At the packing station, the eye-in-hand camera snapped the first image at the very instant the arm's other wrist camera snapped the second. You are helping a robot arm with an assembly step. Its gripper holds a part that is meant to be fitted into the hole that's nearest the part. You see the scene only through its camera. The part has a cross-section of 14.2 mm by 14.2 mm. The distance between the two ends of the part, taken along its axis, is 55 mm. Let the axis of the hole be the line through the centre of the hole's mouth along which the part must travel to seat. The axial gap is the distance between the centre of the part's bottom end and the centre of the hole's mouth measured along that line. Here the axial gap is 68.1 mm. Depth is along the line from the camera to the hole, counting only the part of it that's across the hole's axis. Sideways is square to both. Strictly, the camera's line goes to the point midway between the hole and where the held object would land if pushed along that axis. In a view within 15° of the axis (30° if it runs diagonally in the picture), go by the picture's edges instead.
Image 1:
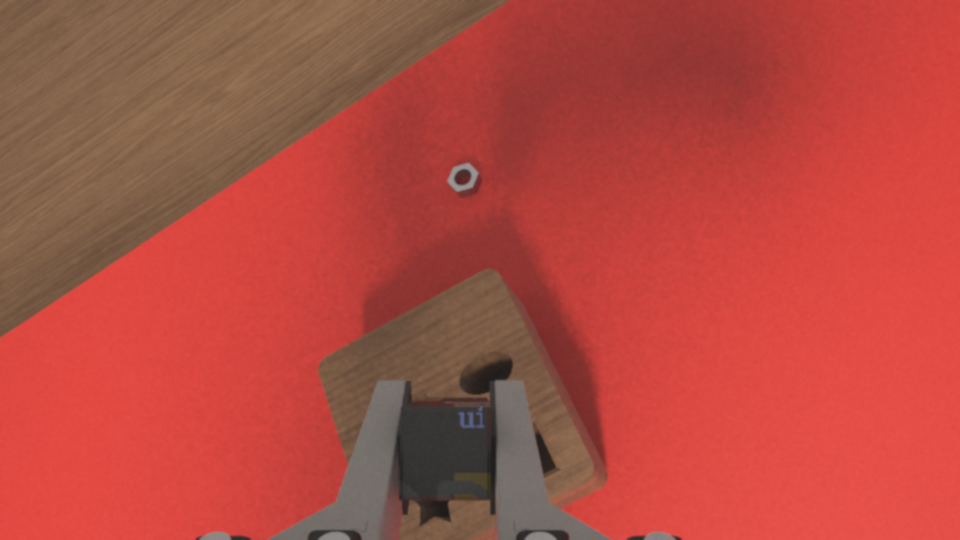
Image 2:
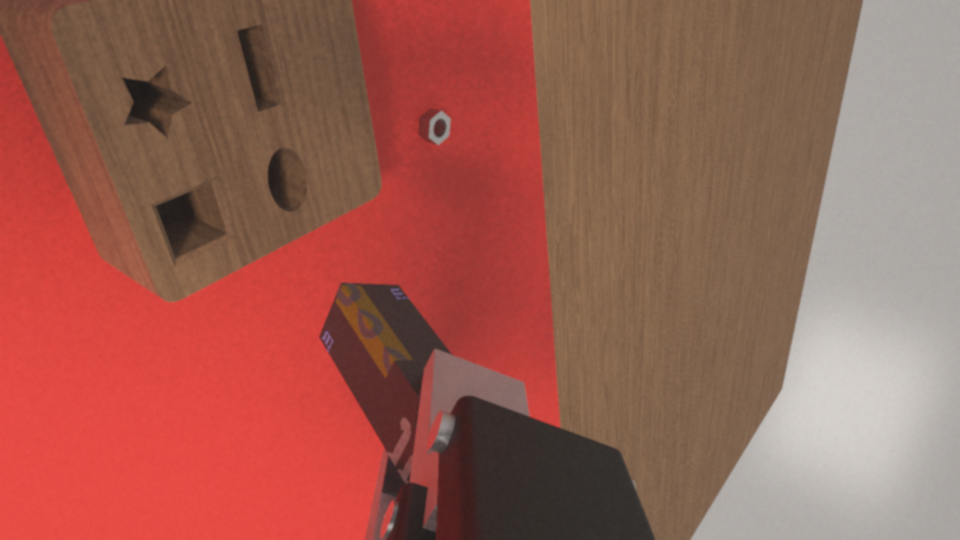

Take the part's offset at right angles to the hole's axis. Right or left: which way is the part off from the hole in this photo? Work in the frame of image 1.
It's off to the right.

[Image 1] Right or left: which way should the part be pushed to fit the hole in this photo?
It should be pushed to the left.

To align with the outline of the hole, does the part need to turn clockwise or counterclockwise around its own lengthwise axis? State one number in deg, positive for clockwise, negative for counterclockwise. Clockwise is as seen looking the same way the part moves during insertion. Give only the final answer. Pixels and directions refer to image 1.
-26

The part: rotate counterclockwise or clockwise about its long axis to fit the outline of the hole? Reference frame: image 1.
Counterclockwise

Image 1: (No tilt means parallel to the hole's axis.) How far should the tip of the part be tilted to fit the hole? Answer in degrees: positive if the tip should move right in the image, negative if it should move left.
+17°

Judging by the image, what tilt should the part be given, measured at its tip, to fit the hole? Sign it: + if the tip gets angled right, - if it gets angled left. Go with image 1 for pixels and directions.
17°

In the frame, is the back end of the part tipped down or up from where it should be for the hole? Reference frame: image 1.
down

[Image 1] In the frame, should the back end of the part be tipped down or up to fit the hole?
up

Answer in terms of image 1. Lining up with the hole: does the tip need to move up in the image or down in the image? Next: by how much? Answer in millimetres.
0.8 mm up

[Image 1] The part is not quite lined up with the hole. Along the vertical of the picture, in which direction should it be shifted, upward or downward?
Upward
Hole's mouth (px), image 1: (522, 454)
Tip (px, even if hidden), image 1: (457, 428)
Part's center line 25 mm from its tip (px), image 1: (453, 437)
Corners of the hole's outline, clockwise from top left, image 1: (490, 443), (533, 420), (555, 466), (511, 489)
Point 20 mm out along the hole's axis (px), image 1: (506, 447)
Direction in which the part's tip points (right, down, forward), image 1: [0.00, 0.16, 0.99]
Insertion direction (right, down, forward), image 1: [0.29, 0.35, 0.89]
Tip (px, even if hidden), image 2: (357, 308)
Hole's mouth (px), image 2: (196, 221)
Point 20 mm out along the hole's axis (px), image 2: (237, 242)
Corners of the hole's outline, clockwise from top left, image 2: (158, 207), (214, 183), (230, 235), (178, 260)
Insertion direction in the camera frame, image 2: [-0.76, -0.30, 0.57]
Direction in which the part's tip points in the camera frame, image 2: [-0.53, -0.57, 0.63]
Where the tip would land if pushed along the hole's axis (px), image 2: (193, 224)
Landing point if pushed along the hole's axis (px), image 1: (525, 457)

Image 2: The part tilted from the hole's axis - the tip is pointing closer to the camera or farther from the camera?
Farther

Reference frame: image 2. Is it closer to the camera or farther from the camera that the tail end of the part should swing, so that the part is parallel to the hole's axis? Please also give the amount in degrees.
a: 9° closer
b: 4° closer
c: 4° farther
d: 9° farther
c
